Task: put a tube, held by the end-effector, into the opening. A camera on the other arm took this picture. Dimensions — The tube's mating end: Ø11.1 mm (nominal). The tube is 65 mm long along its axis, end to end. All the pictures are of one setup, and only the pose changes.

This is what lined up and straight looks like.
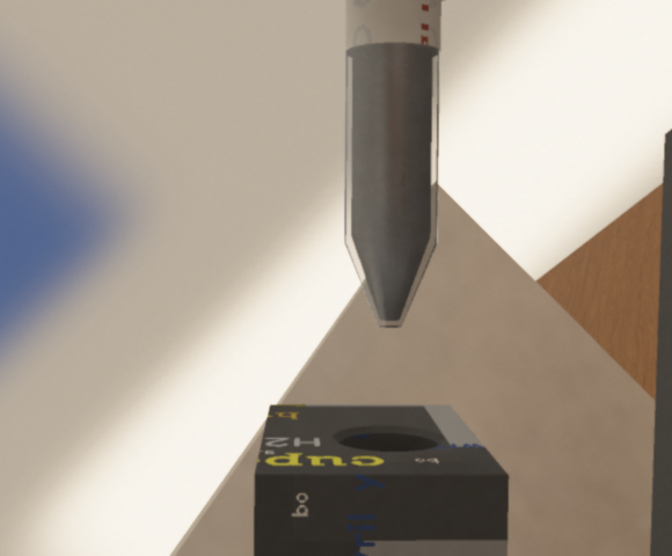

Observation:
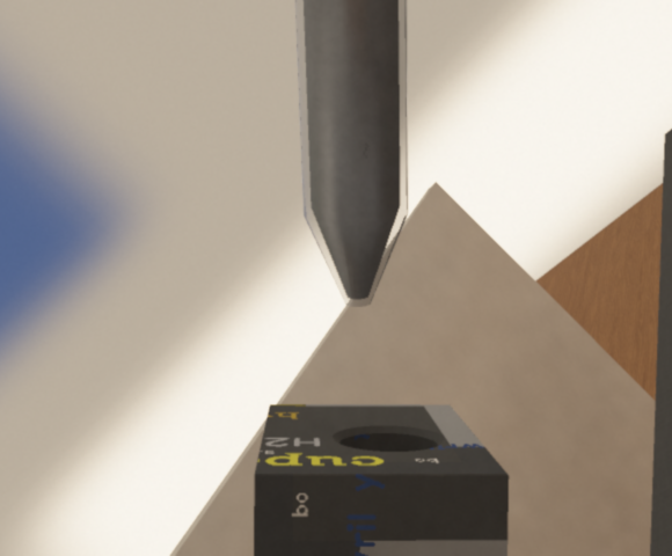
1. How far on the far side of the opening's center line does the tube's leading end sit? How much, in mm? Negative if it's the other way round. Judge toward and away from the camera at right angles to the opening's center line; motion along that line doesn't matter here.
-9.4
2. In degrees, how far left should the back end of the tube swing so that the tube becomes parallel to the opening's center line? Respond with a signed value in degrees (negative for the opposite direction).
-2
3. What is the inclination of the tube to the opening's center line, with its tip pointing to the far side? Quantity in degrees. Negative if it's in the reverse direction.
13
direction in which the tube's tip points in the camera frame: [0.03, 0.96, 0.27]

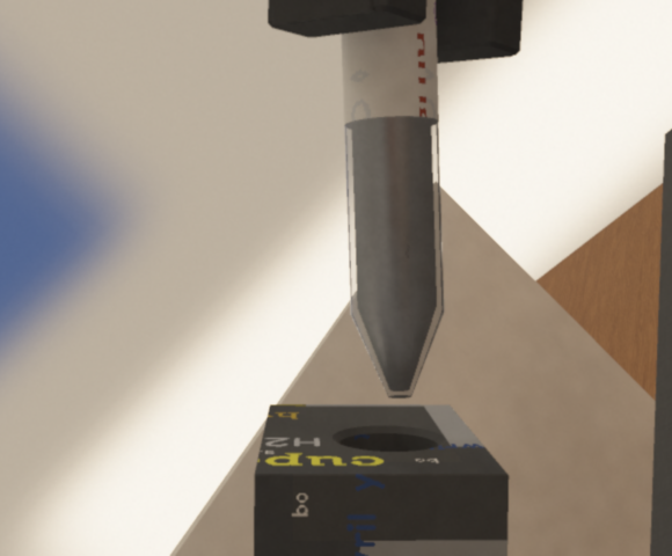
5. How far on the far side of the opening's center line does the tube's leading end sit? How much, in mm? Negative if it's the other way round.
-0.9
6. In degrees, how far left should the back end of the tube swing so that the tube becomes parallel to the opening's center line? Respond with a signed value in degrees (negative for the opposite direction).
-2
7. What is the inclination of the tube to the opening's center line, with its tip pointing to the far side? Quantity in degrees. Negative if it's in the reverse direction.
-2
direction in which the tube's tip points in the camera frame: [0.03, 1.00, 0.02]

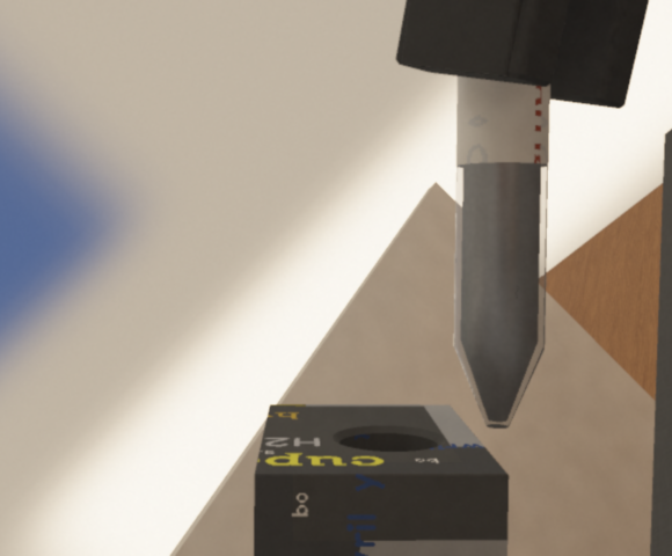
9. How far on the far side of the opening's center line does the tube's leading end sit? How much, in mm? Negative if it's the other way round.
5.8
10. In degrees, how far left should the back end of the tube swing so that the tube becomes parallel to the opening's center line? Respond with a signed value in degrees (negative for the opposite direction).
0
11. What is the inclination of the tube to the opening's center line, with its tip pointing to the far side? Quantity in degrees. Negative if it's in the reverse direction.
0
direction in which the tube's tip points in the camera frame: [-0.01, 1.00, 0.05]

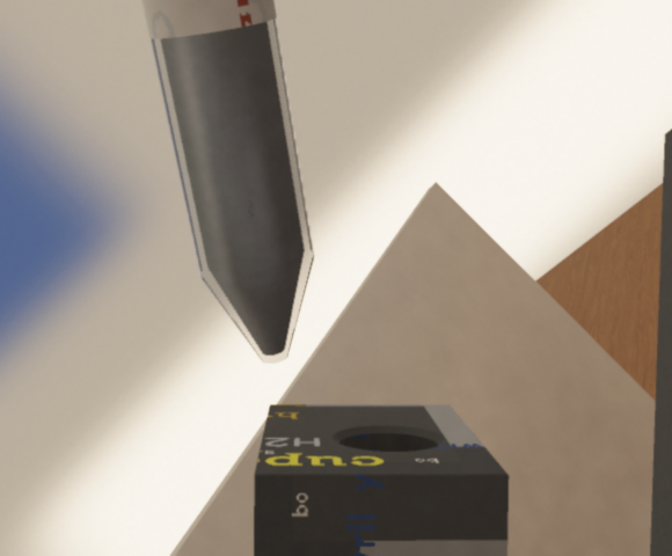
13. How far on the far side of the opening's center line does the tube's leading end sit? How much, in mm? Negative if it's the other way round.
-16.8
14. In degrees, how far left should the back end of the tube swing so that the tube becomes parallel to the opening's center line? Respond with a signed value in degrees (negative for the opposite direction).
-8
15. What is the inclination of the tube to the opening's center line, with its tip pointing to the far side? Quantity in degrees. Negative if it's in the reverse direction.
18
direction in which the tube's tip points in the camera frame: [0.15, 0.92, 0.35]

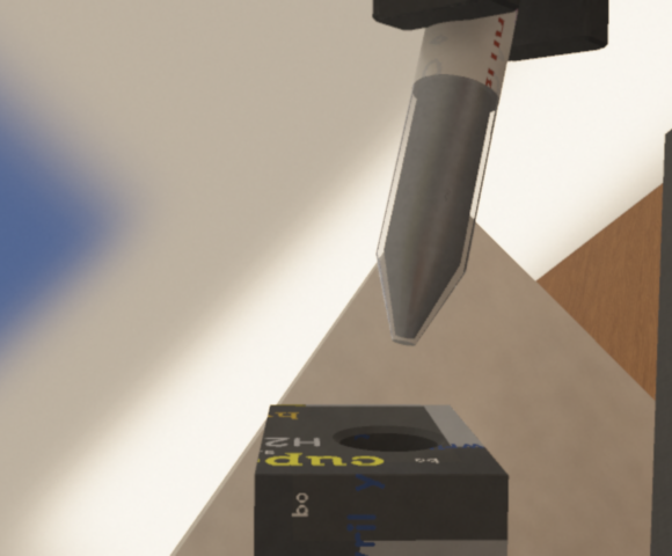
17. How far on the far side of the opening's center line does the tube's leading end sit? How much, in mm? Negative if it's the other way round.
-1.2
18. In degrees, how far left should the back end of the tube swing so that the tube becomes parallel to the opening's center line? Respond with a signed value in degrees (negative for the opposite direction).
11
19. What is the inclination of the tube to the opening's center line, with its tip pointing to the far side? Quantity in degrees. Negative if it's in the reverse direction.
-18
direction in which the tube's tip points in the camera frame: [-0.22, 0.95, -0.23]

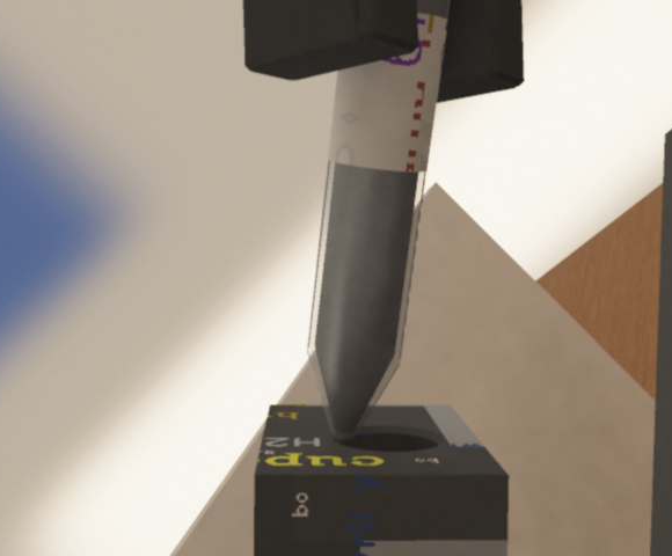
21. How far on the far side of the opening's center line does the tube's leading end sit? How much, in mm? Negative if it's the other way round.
-1.1
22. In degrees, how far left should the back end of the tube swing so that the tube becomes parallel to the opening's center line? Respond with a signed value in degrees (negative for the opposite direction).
6
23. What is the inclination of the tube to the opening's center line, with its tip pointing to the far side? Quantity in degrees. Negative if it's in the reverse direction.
9
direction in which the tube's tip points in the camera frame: [-0.11, 0.97, 0.21]

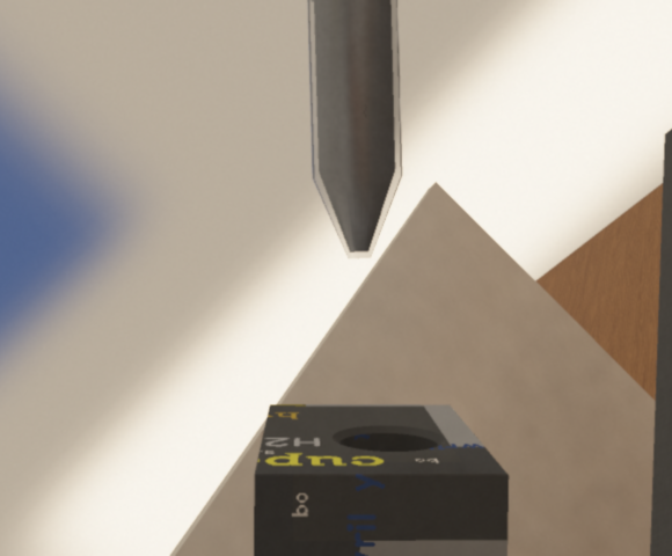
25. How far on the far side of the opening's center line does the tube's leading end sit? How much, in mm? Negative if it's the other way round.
3.3
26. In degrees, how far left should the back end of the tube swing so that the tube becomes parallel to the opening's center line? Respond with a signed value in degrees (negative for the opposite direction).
-2
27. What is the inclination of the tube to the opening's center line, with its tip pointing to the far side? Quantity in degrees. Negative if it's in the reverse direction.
-1
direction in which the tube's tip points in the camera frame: [0.03, 1.00, 0.03]
